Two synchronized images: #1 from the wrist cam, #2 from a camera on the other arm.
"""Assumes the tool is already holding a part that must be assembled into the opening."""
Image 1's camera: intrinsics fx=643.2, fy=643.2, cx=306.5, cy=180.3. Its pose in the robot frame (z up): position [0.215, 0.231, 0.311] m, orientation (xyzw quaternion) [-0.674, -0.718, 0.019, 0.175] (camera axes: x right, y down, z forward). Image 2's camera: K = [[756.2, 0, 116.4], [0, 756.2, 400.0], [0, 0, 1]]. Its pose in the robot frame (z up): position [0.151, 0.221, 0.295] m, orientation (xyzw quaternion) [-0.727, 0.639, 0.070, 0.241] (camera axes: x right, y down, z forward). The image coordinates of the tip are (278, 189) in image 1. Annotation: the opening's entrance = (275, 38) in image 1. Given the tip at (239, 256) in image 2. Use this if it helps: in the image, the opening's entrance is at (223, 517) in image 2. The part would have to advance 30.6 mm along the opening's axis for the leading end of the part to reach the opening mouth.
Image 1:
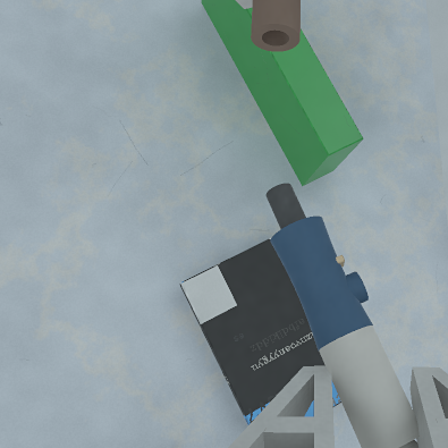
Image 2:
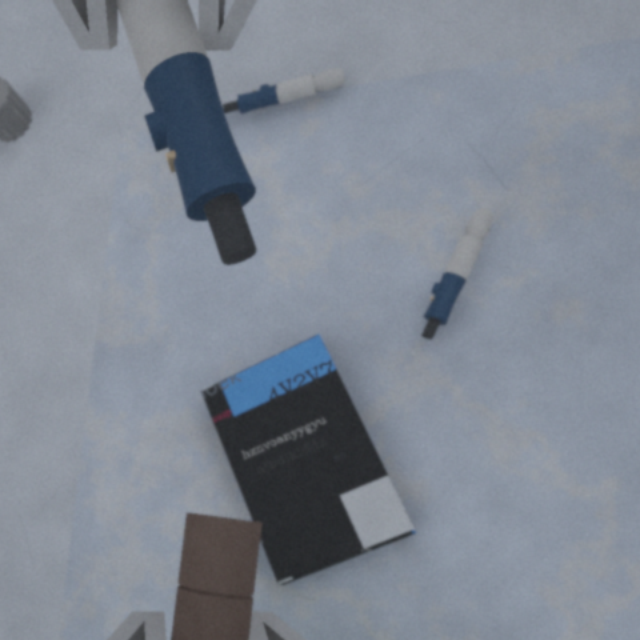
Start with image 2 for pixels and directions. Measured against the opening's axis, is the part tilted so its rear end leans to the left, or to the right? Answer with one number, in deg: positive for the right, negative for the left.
-24

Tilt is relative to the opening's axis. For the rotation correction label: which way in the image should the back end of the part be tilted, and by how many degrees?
Right, 24°

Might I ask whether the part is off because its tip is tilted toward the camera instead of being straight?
Yes

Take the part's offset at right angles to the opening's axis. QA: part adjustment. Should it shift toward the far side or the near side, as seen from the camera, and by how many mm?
Far side, 3.7 mm

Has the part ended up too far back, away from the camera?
No

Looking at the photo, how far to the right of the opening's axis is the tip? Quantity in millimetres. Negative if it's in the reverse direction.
-1.7

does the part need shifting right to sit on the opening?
yes
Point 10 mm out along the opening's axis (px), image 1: (273, 87)
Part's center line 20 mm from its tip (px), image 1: (331, 306)
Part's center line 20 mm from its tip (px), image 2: (189, 111)
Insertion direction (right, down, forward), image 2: [-0.13, 0.98, -0.12]
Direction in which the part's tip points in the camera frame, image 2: [0.28, 0.94, -0.20]
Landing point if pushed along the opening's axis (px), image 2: (208, 515)
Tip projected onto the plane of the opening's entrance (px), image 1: (282, 26)

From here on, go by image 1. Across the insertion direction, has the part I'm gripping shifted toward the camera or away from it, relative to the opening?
It has shifted toward the camera.

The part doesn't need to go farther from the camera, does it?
Yes, it does.
